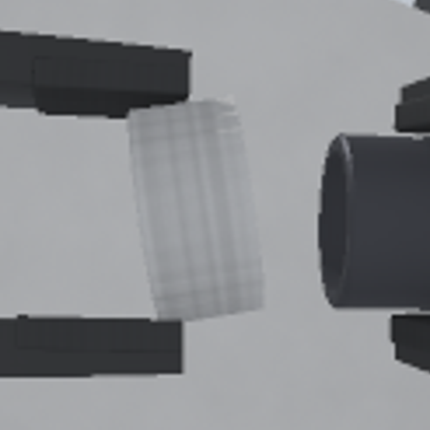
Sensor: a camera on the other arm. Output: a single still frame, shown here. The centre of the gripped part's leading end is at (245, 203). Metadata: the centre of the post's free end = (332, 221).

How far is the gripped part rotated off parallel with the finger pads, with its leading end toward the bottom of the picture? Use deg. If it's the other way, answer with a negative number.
-10

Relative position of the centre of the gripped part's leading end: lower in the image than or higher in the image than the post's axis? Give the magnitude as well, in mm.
3.5 mm higher

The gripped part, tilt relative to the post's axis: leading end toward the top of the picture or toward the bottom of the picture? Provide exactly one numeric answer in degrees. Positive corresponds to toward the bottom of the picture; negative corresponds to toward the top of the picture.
-10

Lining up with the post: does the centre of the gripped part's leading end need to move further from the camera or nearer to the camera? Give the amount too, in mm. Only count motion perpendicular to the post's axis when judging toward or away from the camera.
Hard to tell from this view: somewhere between 3.0 mm nearer and 15.0 mm further. I'd look again from closer, or from another side.

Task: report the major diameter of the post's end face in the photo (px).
170

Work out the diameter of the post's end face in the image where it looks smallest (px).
32

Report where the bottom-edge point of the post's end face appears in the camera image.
(331, 306)

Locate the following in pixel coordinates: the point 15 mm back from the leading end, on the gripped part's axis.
(175, 213)

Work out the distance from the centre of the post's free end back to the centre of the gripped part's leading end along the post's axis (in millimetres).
19.0

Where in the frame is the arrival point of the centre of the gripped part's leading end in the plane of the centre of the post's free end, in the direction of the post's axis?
(332, 205)

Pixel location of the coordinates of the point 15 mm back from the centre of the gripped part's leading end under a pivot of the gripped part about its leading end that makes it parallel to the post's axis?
(174, 201)
